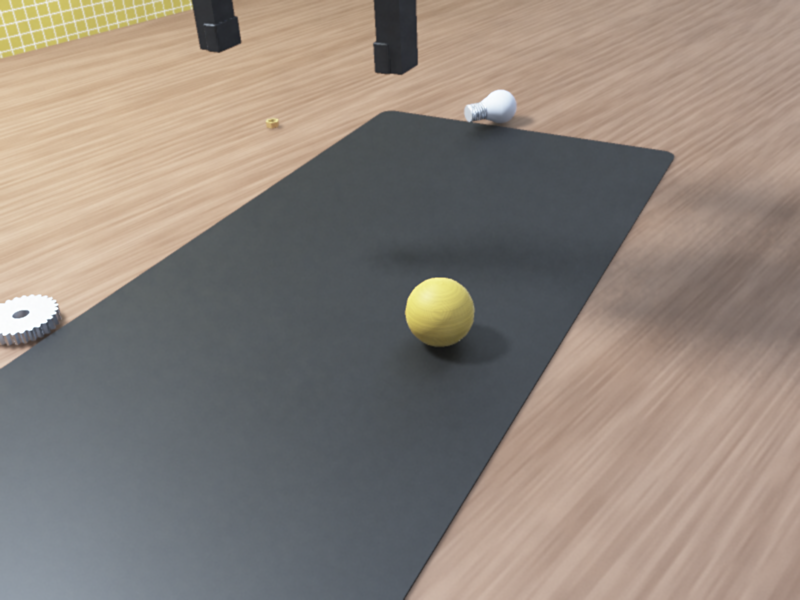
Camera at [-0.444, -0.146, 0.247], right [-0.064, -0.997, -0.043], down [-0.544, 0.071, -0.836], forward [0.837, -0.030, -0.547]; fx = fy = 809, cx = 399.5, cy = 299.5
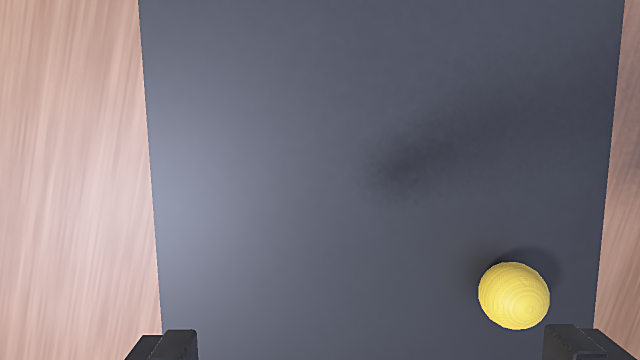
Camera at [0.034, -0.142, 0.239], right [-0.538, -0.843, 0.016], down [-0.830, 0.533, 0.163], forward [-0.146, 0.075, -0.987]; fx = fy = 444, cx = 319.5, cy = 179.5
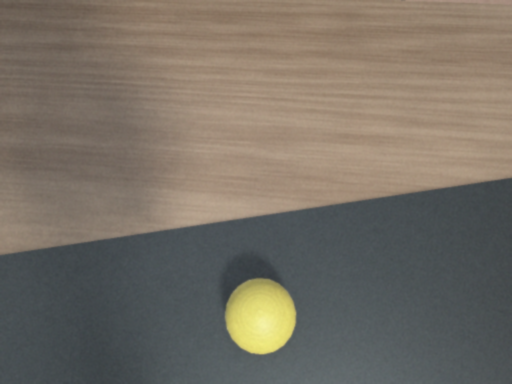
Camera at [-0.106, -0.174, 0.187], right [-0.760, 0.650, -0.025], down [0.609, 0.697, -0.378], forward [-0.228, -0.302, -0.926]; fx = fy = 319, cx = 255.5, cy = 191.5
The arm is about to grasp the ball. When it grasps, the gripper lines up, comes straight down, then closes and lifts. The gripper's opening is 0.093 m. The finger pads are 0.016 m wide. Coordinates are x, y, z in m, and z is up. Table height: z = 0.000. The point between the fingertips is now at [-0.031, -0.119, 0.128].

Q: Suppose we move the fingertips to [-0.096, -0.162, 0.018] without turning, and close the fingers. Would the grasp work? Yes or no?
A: Yes
